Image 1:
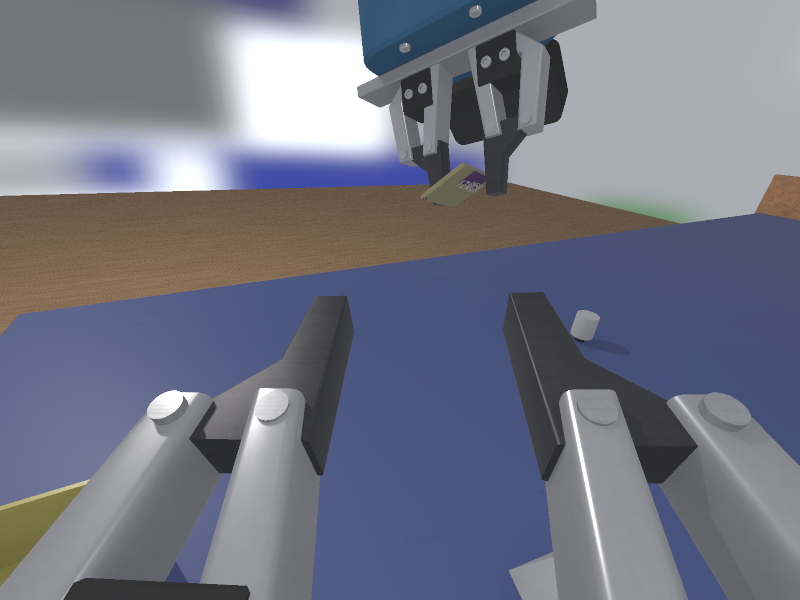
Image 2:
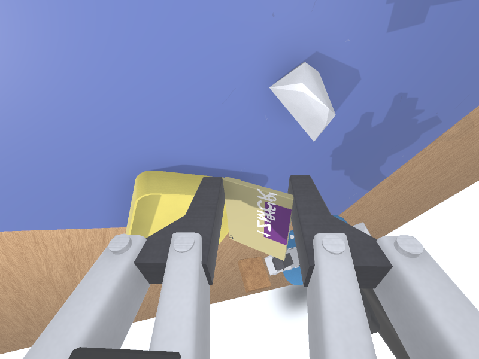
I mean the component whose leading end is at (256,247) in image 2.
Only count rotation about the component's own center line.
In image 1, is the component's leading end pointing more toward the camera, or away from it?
Toward
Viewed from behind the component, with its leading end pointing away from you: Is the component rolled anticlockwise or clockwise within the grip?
Clockwise
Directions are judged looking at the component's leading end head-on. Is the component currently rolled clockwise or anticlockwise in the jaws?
Anticlockwise
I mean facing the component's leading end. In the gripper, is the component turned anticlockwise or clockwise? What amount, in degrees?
25° anticlockwise
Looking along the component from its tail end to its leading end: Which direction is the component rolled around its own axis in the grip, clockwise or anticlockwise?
Clockwise
